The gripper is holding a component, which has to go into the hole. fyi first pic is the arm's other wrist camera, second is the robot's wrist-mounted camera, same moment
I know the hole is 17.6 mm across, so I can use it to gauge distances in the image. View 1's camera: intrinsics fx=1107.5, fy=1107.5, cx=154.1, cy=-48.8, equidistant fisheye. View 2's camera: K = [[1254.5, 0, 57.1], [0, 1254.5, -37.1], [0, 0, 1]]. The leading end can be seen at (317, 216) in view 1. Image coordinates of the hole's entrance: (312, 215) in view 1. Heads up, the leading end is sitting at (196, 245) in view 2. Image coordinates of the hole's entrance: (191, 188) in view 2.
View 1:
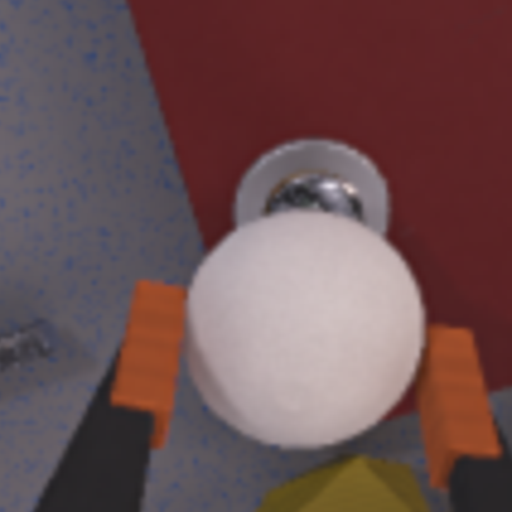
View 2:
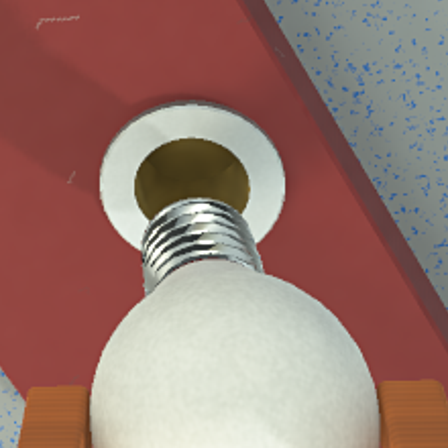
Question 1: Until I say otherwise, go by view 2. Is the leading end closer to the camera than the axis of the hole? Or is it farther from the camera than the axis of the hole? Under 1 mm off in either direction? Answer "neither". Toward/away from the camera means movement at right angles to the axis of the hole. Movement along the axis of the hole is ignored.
farther
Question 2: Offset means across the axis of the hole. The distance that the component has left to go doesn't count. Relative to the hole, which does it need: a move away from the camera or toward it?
toward
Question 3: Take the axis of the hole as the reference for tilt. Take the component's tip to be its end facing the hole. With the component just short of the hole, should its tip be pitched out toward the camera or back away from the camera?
Out toward the camera
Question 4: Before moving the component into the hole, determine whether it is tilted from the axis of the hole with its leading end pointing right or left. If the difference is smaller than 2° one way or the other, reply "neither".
left
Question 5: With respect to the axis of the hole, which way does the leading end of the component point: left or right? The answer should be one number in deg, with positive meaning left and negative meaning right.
6
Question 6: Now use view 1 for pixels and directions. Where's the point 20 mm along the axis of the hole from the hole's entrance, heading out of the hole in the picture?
(317, 266)
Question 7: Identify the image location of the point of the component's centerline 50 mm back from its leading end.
(295, 377)
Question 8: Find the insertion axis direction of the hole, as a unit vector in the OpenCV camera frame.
[0.09, -0.20, 0.98]
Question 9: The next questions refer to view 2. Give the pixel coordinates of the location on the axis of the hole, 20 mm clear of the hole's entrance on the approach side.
(193, 265)
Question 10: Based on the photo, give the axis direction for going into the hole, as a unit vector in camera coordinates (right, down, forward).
[0.09, -0.36, 0.93]
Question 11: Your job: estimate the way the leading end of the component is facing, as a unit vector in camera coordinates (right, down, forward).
[-0.01, -0.33, 0.94]
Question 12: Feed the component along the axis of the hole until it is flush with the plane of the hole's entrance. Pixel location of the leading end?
(195, 211)
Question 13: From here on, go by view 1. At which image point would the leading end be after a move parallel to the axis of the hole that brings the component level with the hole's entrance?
(314, 194)
